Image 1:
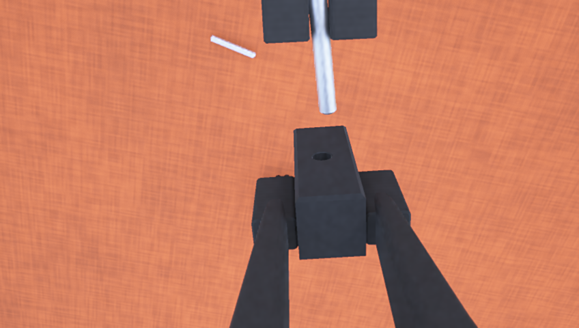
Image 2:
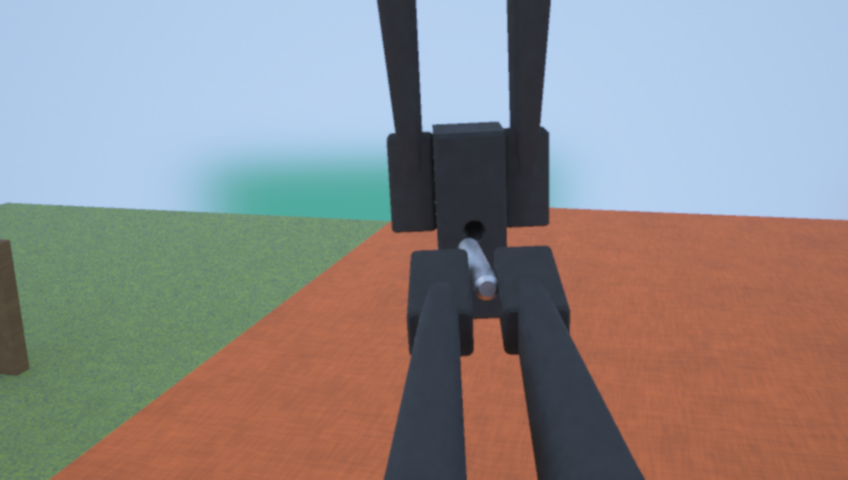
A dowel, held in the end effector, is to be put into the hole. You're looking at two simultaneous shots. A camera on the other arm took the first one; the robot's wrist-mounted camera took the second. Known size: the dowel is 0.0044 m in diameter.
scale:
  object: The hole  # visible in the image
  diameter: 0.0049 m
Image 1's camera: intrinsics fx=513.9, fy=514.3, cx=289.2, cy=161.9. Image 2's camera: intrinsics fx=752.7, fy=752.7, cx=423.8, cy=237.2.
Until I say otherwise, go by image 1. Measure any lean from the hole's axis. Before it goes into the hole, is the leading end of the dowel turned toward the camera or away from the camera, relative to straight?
away
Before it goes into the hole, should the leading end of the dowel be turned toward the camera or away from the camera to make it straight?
toward
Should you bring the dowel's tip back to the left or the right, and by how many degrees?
The left, 3°
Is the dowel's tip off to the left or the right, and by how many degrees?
The right, 3°
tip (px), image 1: (328, 112)
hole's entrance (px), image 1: (322, 155)
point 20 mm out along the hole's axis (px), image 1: (318, 81)
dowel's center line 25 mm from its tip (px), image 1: (318, 11)
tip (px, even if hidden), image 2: (468, 247)
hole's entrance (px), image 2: (474, 231)
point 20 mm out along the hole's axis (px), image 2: (480, 258)
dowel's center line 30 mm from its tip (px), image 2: (487, 288)
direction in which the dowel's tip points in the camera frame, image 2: [-0.05, -0.22, 0.97]
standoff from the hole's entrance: 12 mm
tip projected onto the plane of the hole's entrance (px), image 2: (465, 232)
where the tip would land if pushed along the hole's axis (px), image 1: (329, 155)
